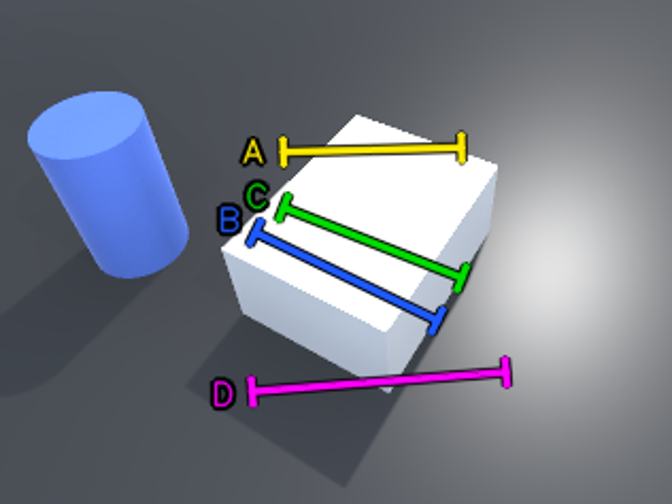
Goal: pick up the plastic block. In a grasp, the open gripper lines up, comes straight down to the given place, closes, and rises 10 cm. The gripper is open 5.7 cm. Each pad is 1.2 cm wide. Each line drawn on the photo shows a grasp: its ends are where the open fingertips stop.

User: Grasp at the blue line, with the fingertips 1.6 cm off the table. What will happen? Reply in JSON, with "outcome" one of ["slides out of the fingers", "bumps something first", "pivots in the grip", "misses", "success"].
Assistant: {"outcome": "success"}
